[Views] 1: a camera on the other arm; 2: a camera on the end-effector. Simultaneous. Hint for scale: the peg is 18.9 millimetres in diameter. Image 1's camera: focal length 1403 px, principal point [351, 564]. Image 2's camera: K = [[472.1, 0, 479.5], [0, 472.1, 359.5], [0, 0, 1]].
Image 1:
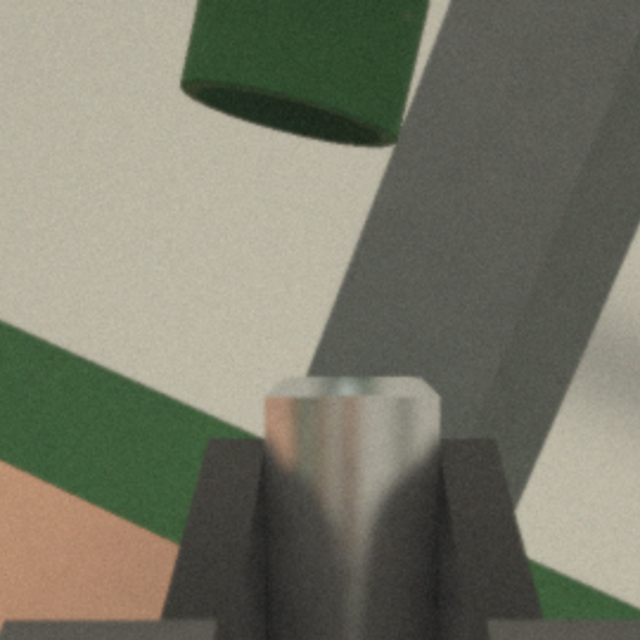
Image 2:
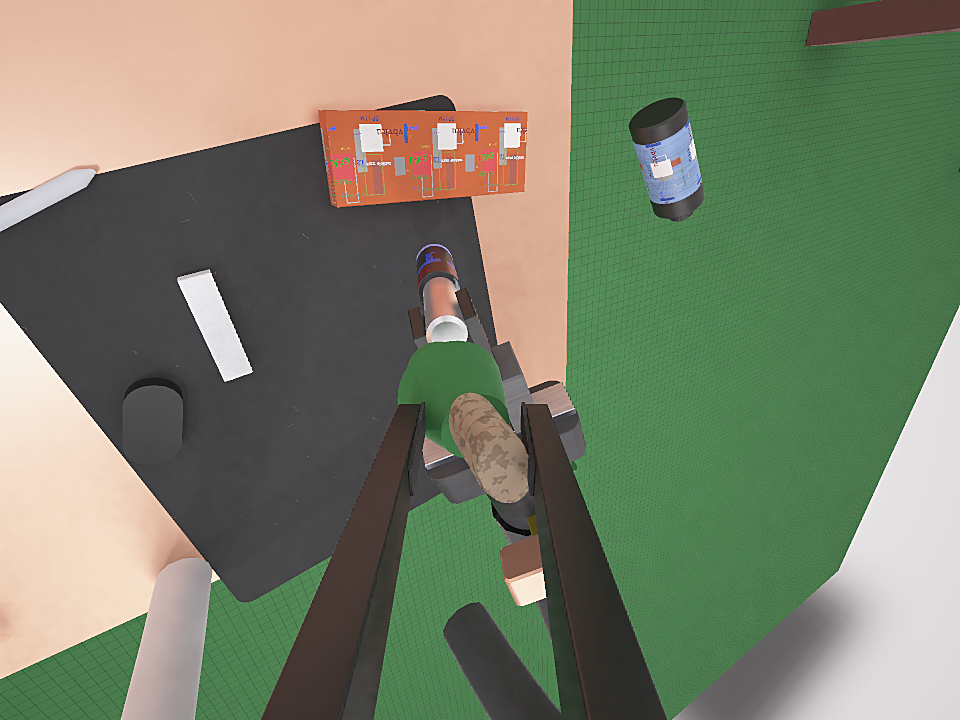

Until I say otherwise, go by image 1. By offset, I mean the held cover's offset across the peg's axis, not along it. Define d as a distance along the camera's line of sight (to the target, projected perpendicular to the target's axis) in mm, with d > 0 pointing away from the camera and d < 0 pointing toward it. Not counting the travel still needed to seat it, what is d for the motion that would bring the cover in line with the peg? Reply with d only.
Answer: -1.0
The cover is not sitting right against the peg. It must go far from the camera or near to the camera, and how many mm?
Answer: Near to the camera, by 1.0 mm.
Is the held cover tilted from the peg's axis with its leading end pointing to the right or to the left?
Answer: left
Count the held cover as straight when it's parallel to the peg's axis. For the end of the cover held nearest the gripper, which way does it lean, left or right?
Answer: right
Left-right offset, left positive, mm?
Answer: 6.6 mm
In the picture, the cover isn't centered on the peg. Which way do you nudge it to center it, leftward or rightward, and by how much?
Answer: Rightward, 6.6 mm
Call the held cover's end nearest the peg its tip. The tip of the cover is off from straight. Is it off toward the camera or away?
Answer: away
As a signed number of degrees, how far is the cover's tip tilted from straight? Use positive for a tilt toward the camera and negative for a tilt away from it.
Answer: -1.7°
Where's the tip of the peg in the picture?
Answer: [351, 378]
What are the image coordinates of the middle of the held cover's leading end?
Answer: [288, 117]
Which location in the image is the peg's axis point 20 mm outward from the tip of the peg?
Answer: [351, 187]
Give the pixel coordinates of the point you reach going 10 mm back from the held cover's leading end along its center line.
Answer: [310, 21]
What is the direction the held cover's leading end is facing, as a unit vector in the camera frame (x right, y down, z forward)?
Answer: [-0.23, 0.96, 0.13]
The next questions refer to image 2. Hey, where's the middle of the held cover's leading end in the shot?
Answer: [435, 369]
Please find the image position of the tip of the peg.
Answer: [447, 336]
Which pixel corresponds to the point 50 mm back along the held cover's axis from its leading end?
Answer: [479, 432]
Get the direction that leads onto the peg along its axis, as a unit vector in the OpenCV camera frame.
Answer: [-0.13, -0.45, 0.88]
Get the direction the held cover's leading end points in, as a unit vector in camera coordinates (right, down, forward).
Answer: [-0.35, -0.37, 0.86]
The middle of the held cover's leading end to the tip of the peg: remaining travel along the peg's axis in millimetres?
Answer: 27.4 mm
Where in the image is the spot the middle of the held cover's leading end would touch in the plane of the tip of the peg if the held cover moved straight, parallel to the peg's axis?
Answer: [433, 340]
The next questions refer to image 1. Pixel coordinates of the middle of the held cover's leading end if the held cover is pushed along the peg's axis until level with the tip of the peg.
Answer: [290, 378]
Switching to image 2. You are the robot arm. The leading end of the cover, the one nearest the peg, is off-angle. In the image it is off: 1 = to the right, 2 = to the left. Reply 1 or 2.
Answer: 2
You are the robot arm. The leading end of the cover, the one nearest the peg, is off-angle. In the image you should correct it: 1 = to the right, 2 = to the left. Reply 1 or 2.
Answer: 1
